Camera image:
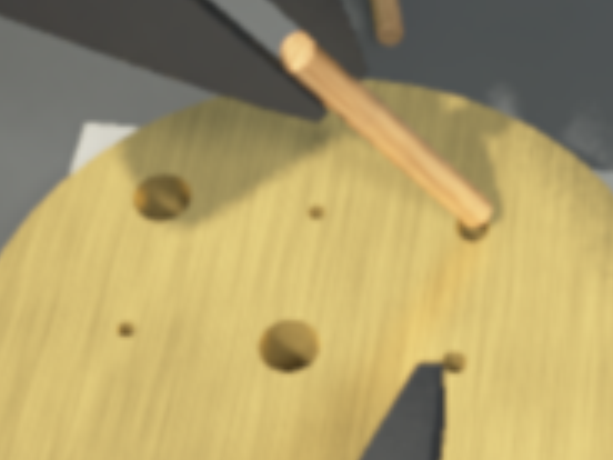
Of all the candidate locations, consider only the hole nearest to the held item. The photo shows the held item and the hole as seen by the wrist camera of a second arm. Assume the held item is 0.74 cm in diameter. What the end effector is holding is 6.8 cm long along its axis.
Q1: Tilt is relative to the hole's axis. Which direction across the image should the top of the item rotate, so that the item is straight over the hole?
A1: Right
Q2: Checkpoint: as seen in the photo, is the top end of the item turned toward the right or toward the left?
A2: left
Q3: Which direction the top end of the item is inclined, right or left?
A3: It is inclined to the left.
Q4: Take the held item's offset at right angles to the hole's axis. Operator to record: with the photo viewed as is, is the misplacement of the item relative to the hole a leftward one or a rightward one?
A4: Rightward
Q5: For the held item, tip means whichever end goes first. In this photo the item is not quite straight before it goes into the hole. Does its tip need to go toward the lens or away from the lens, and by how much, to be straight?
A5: Toward the lens, 11°
